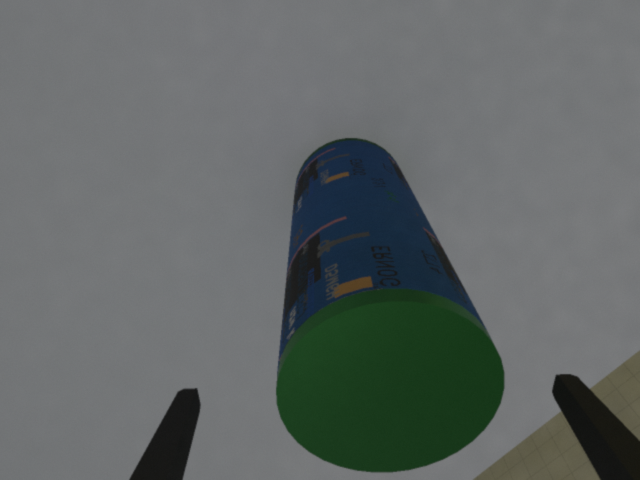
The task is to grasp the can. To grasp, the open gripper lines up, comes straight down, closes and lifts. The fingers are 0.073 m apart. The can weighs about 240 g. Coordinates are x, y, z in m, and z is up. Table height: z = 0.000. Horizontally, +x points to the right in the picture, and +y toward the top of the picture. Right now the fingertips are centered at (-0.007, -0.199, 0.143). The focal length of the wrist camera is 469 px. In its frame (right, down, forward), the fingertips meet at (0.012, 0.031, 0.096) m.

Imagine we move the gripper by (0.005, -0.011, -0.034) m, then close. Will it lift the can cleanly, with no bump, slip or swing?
Yes.

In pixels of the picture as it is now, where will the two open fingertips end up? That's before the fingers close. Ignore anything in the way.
(249, 336) and (508, 326)

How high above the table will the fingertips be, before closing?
0.109 m

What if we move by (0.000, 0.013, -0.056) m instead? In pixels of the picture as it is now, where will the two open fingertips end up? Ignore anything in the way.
(234, 226) and (476, 216)

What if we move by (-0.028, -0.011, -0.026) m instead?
(119, 356) and (394, 346)

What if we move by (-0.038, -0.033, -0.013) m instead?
(77, 456) and (356, 446)

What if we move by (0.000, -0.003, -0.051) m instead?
(236, 278) and (474, 269)
